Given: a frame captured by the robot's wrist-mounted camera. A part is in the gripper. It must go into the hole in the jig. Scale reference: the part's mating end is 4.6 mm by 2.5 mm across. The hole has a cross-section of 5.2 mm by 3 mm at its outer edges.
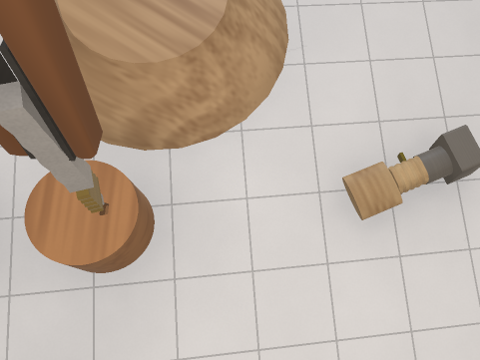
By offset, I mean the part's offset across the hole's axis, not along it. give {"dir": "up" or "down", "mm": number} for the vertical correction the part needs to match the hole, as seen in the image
{"dir": "up", "mm": 1.9}
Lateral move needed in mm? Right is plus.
-5.1 mm
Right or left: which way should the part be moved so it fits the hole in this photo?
left
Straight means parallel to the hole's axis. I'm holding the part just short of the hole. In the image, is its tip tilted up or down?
Down
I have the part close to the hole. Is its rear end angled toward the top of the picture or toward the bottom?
Top
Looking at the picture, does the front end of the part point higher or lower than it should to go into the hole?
lower
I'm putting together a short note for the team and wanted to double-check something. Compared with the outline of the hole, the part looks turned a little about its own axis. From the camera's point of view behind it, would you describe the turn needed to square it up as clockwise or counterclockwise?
Clockwise
